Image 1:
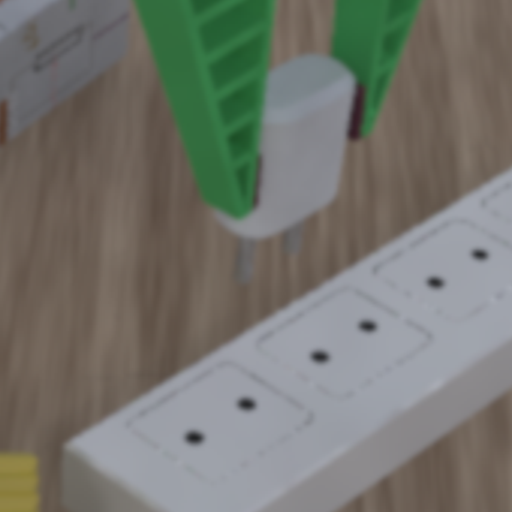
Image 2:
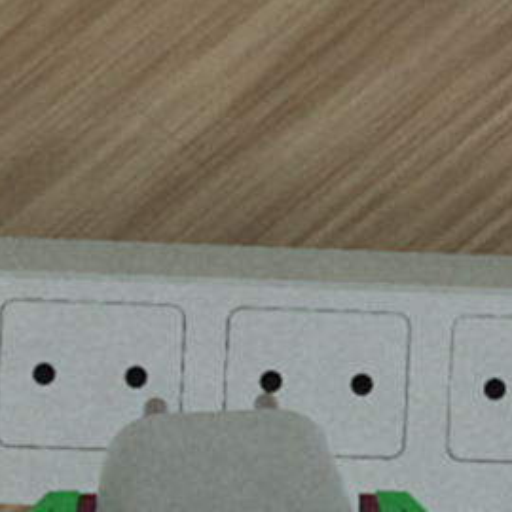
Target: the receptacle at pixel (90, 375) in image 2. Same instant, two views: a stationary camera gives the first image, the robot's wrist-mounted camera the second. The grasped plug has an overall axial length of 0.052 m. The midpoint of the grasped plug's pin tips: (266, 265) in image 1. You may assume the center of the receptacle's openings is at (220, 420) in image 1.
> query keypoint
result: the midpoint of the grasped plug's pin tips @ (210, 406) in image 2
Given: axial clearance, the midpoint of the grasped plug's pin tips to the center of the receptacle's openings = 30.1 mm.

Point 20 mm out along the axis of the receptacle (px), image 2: (75, 429)
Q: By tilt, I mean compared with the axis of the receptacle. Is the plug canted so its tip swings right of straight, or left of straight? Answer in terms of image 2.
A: Left
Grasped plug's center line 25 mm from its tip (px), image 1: (279, 179)
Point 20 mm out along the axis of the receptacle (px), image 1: (227, 358)
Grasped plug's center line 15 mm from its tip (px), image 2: (216, 456)
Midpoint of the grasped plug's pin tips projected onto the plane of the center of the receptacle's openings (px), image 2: (209, 329)
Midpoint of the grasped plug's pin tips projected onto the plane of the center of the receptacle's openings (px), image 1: (255, 359)
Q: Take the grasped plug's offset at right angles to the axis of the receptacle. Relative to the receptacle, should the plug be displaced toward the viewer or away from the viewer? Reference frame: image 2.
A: Away from the viewer
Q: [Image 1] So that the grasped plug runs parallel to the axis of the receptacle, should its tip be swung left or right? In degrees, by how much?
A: 2 degrees right
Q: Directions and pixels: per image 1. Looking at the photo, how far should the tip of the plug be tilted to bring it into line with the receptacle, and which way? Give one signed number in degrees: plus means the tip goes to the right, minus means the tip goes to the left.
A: 2°
